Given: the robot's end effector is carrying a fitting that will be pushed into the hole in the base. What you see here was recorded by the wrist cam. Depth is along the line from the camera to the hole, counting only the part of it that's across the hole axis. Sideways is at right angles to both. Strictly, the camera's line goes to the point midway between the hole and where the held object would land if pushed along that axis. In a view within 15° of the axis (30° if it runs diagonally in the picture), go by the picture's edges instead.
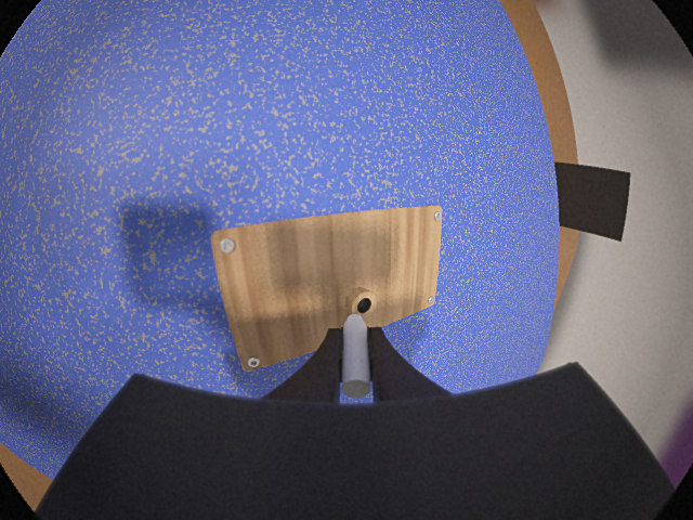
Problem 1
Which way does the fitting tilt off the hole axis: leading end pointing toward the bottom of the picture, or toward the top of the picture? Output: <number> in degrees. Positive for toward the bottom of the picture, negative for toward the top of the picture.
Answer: -23
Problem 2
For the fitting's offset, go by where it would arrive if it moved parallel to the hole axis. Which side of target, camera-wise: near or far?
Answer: Near.
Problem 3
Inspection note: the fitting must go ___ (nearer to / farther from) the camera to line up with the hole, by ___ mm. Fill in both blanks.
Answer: Farther from, 3.1 mm
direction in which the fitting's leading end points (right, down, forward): [0.02, -0.32, 0.95]
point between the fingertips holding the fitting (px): (355, 337)
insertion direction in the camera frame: [-0.50, -0.25, 0.83]
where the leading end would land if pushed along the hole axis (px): (349, 316)
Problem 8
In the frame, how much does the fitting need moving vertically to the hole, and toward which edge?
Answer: 7.6 mm, toward the top edge
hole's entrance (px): (364, 305)
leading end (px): (354, 320)
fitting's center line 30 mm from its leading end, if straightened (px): (401, 357)
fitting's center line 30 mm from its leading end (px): (355, 369)
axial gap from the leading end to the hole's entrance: 4.2 mm
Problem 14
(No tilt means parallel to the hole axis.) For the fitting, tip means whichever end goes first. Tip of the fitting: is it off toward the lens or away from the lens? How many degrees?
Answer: Away from the lens, 21°
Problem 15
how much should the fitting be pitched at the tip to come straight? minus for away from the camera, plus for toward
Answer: +21°
